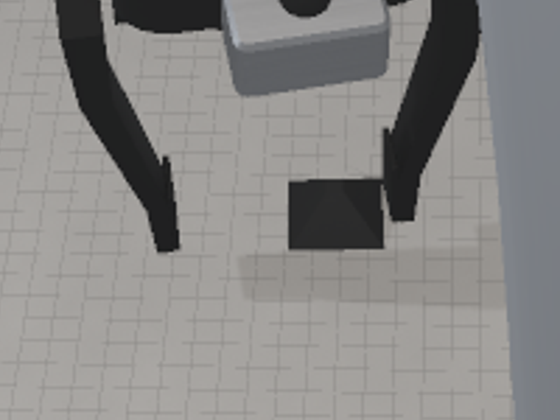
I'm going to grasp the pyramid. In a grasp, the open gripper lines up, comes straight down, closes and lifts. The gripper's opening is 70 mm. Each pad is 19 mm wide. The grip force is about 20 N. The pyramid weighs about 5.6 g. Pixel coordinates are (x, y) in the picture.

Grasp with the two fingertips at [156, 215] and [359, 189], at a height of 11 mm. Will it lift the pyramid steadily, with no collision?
No.
